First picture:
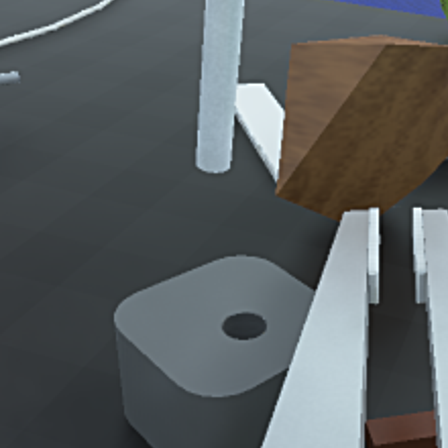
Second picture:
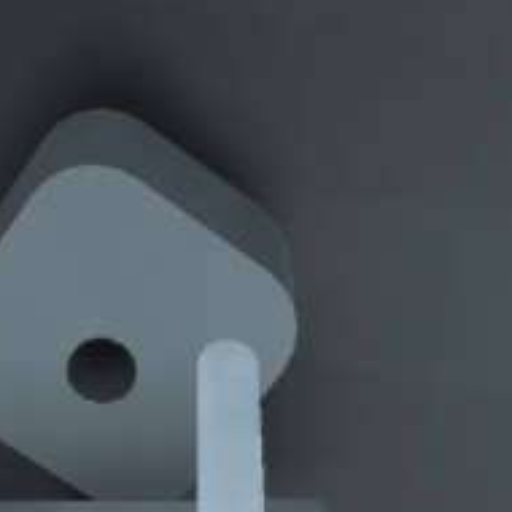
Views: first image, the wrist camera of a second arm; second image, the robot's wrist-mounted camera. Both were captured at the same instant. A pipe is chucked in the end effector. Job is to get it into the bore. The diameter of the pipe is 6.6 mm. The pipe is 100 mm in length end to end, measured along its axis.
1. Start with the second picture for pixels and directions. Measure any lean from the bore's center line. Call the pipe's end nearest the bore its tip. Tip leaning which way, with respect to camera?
Toward the camera.

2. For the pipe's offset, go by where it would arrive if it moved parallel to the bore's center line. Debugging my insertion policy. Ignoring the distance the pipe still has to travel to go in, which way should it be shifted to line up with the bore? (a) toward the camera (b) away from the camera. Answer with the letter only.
b

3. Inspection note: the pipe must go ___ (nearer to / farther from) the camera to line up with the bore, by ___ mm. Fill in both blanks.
Farther from, 11.9 mm

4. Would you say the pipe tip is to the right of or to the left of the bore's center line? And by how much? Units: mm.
right, 14.7 mm

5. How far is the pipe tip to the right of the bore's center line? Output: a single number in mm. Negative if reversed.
14.7
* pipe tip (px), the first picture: [213, 164]
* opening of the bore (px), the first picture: [244, 325]
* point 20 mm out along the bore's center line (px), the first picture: [244, 237]
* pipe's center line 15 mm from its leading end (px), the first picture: [218, 93]
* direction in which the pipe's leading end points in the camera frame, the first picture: [-0.17, 0.84, 0.51]
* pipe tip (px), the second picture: [227, 366]
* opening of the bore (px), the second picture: [101, 371]
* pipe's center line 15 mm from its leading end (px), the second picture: [229, 433]
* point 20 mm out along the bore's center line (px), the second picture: [93, 438]
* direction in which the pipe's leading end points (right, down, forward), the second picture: [0.01, -0.63, 0.78]
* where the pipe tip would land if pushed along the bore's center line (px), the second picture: [225, 284]
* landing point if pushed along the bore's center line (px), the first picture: [215, 273]

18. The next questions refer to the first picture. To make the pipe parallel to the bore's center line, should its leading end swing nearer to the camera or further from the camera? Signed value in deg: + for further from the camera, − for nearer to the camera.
-1
